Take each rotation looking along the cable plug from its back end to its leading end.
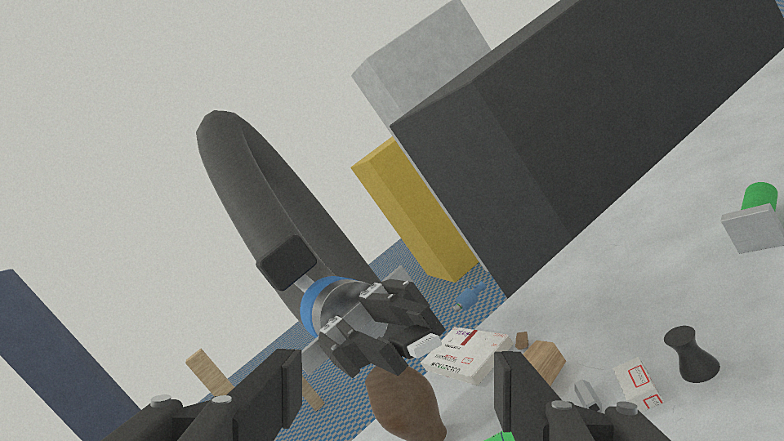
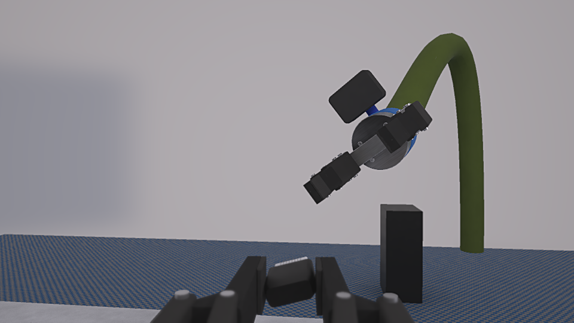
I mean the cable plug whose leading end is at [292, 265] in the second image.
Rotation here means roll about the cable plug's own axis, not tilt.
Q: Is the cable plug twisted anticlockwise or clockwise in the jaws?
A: Anticlockwise
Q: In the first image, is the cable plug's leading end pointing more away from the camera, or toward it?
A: Toward
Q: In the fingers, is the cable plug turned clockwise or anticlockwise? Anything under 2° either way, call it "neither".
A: Anticlockwise
